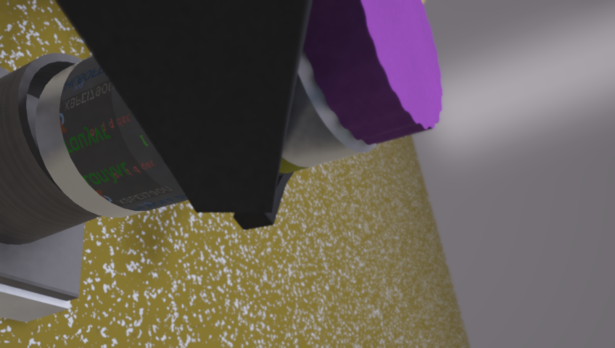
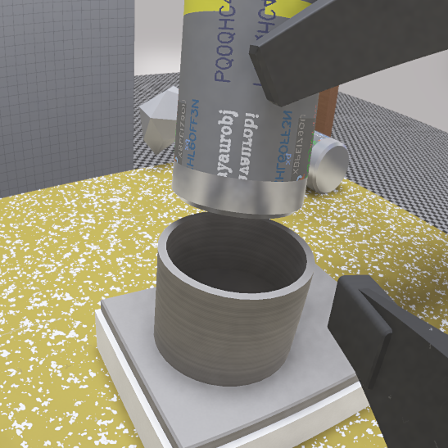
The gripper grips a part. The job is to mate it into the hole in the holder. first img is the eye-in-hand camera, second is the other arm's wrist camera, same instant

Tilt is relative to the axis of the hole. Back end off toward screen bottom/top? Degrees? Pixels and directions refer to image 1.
Toward screen bottom, 2°
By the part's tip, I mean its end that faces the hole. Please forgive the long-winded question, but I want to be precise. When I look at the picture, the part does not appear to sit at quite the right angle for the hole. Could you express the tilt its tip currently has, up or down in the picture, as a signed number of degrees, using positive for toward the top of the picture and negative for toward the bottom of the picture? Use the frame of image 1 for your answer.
+2°
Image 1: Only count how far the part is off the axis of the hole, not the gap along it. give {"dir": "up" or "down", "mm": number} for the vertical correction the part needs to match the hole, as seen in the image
{"dir": "up", "mm": 4}
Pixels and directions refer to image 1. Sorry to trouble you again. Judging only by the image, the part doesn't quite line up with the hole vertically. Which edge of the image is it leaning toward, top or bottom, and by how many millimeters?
Bottom, 4 mm
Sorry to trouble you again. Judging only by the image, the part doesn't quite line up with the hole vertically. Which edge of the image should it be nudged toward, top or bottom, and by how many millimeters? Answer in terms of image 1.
Top, 4 mm
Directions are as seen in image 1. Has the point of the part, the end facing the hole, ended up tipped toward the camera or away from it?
Away from it
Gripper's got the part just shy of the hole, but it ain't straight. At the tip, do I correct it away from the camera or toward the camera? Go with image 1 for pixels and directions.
Toward
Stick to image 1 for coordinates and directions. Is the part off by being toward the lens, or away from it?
Toward the lens, 11 mm.
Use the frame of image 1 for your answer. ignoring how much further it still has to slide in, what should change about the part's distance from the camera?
make it farther
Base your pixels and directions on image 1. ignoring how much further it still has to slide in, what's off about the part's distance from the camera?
it's too close
